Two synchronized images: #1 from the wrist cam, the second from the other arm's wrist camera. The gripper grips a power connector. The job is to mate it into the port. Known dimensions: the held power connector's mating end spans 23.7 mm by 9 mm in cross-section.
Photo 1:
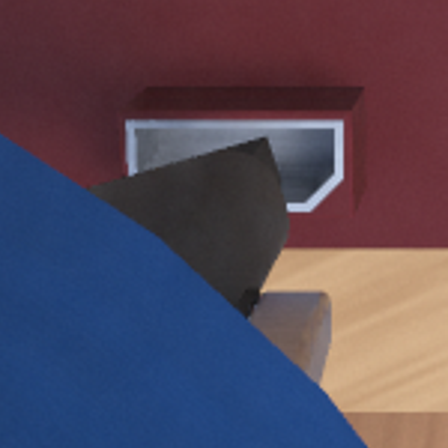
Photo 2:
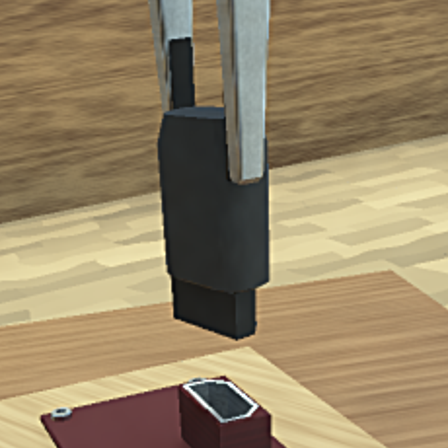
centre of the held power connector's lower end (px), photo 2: (218, 324)
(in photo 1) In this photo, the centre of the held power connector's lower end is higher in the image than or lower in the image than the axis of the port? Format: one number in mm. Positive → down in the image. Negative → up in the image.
-1.1
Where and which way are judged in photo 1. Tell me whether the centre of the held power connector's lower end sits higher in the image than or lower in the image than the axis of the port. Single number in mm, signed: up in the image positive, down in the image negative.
1.1
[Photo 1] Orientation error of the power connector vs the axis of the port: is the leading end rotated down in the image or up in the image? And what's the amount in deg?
0 deg
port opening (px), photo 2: (222, 398)
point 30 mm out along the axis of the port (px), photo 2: (217, 278)
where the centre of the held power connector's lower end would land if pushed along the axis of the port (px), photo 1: (214, 157)
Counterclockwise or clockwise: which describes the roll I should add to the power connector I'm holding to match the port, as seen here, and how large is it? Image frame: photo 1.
Clockwise, 16°.
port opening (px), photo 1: (235, 166)
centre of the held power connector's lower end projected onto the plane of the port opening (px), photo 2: (222, 403)
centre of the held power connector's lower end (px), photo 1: (176, 203)
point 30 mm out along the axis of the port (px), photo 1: (179, 241)
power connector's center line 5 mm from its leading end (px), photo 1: (165, 216)
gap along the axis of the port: 20.0 mm
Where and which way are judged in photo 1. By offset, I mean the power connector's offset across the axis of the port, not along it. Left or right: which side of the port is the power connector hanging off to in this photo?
left
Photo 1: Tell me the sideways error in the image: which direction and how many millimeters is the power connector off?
Left, 2.6 mm
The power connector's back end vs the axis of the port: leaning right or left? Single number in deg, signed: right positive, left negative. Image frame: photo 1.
0
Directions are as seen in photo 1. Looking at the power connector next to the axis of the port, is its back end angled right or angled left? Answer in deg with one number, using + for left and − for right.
0
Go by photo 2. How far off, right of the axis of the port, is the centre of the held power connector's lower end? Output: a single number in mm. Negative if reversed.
-0.1
